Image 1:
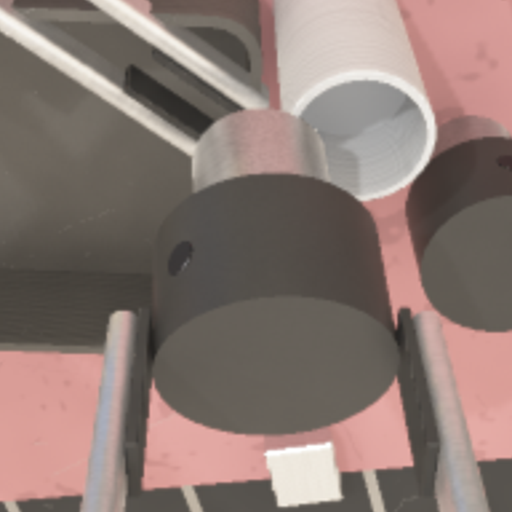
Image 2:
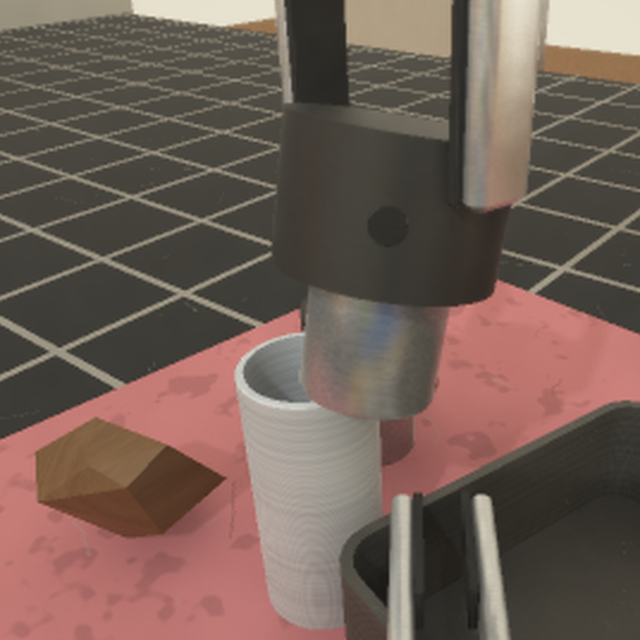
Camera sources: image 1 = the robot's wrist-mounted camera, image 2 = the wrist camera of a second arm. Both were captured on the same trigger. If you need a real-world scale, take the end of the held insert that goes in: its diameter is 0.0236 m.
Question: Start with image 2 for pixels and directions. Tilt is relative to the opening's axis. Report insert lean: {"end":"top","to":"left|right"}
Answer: {"end":"top","to":"right"}
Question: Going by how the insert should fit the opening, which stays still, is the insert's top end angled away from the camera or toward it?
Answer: The top end is angled 9 degrees away from the camera.
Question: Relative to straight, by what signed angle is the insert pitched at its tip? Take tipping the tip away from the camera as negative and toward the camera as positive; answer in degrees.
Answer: +9°
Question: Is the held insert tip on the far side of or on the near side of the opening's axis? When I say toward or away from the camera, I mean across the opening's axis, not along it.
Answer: Near side
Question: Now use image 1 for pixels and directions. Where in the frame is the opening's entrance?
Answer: [360, 139]
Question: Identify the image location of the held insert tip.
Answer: [258, 154]
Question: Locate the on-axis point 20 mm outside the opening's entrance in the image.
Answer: [372, 202]
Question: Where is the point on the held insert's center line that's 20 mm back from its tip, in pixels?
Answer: [265, 241]
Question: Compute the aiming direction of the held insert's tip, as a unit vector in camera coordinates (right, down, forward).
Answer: [-0.04, -0.71, 0.70]
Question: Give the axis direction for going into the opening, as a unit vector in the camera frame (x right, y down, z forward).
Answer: [0.00, -0.52, 0.85]
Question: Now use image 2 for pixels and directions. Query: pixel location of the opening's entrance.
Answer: [306, 366]
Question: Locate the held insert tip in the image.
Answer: [366, 390]
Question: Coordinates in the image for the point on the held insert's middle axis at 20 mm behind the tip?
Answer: [382, 280]
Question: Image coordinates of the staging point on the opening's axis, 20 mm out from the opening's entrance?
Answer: [298, 271]
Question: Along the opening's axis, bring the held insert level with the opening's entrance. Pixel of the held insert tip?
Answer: [367, 407]
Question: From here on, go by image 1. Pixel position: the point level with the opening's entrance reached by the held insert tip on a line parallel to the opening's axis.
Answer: [258, 144]
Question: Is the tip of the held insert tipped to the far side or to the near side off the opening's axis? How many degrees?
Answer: Near side, 14°
